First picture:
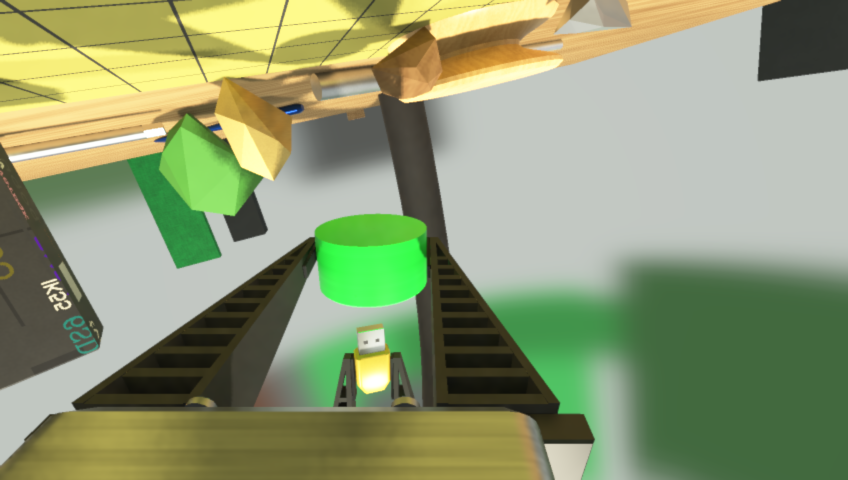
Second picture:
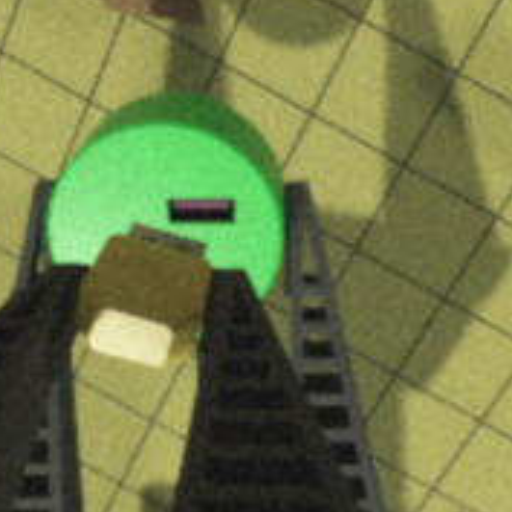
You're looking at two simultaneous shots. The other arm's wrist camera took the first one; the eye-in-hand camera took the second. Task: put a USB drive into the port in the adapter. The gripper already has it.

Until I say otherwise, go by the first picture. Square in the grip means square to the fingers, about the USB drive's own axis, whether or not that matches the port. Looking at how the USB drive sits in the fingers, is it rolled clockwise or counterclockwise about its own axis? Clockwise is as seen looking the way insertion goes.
Clockwise
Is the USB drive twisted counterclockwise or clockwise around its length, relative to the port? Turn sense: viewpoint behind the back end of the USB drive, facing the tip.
Clockwise
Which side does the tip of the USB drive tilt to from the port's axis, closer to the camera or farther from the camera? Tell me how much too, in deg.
Closer, 0.3°
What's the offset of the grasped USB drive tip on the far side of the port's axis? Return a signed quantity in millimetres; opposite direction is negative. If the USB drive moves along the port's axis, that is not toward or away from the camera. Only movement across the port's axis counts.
3.3
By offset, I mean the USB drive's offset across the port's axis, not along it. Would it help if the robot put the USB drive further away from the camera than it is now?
No
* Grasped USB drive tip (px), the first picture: (370, 327)
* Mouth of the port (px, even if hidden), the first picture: (359, 276)
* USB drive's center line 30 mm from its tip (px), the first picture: (373, 382)
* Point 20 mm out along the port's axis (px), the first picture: (362, 318)
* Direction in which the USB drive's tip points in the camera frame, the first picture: [-0.01, -0.94, -0.33]
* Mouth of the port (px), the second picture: (201, 211)
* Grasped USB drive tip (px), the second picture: (167, 244)
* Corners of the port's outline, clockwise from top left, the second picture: (166, 198), (235, 198), (236, 223), (167, 223)
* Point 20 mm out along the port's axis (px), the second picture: (189, 251)
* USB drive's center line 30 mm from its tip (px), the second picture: (134, 327)
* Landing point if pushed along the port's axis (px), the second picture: (185, 190)
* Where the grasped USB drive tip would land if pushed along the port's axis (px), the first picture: (367, 273)
